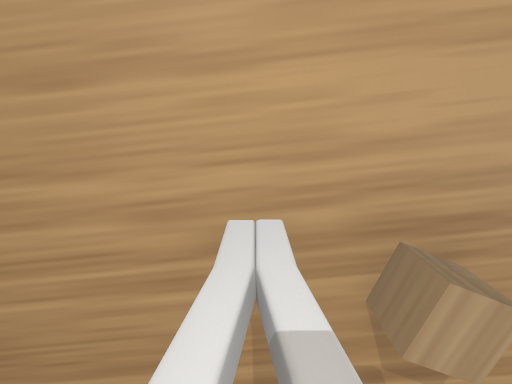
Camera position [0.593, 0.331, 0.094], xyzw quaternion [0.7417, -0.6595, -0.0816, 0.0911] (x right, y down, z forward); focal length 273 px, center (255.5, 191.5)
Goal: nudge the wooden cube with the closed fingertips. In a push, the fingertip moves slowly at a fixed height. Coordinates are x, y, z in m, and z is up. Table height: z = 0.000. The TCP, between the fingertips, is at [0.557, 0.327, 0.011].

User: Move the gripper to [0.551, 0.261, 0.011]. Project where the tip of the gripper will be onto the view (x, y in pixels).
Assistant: [449, 274]

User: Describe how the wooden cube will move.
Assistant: It slides, and turns clockwise by about 40° (seen from above).
